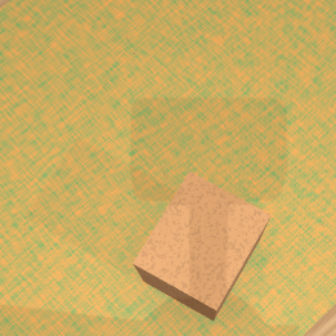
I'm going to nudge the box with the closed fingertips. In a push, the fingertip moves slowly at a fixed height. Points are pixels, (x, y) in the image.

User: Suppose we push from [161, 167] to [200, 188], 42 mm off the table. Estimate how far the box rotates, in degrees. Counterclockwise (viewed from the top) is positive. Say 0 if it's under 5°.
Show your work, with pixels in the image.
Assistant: In the image, it goes mostly right.
The center of mass is at [202, 251]. Projected to the push's height, it's at [202, 243].
The push's line passes above the center of mass.
Pushing right, above the center of mass, turns it clockwise.
Answer: -19
